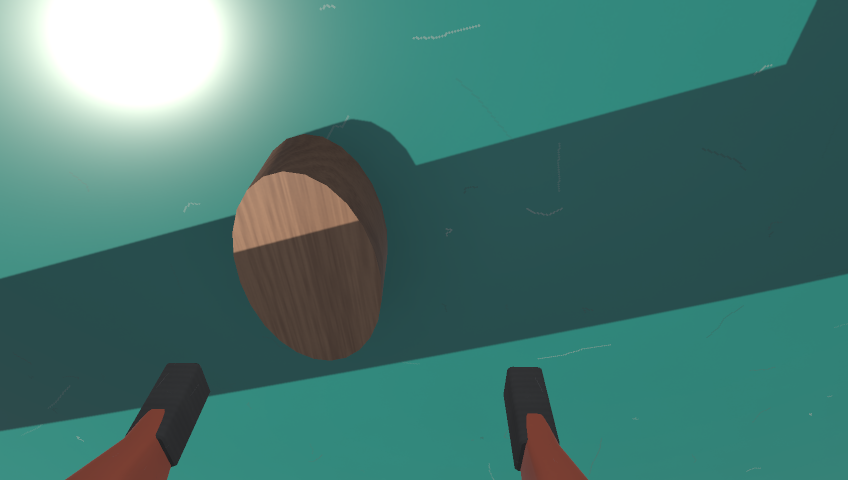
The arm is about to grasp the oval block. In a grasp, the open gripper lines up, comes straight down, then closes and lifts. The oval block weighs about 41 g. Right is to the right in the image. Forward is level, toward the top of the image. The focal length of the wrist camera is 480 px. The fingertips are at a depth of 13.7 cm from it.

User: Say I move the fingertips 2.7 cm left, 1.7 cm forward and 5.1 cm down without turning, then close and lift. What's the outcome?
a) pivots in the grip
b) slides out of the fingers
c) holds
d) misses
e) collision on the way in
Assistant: c

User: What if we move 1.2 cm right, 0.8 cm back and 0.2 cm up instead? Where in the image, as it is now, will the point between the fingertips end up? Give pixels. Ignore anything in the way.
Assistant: (398, 403)

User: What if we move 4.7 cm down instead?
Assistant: (371, 276)
